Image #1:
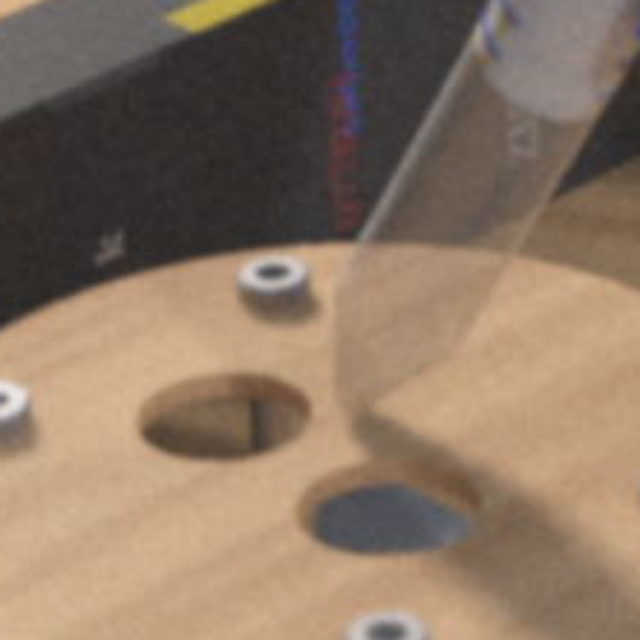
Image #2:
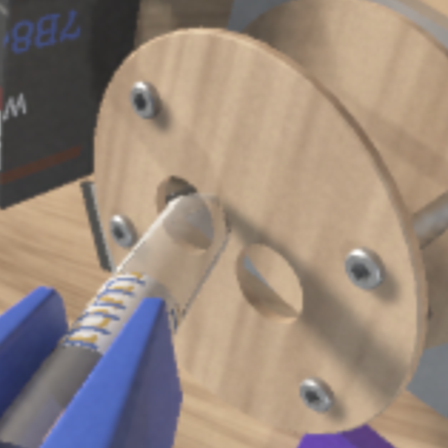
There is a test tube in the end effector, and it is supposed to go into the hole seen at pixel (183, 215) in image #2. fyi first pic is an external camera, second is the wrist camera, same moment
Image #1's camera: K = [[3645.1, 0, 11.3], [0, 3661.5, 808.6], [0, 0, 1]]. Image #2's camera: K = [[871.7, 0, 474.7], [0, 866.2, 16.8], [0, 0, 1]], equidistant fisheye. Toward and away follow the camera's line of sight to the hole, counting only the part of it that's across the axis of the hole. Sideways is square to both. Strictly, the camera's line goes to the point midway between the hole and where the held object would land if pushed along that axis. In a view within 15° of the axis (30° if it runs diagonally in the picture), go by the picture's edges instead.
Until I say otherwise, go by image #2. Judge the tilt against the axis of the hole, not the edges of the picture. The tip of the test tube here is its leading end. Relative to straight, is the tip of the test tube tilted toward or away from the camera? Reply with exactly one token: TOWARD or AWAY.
AWAY
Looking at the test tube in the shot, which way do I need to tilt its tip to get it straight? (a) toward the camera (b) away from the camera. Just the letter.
a
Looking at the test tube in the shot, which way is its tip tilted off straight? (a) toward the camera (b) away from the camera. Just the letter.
b
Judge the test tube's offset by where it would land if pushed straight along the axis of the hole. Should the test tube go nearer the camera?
No
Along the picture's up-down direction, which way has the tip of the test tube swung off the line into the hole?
Upward
